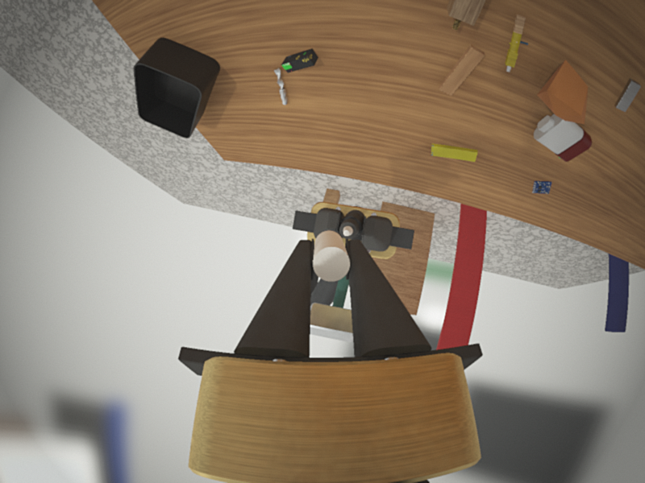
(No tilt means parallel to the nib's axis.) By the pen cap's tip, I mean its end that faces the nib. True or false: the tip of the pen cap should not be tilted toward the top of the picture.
False
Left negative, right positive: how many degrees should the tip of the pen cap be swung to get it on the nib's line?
16°
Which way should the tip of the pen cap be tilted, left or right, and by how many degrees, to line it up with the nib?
Right, 16 degrees
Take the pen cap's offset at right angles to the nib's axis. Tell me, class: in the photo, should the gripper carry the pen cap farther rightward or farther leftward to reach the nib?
It should carry it farther rightward.
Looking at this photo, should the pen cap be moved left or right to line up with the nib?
It should be moved right.
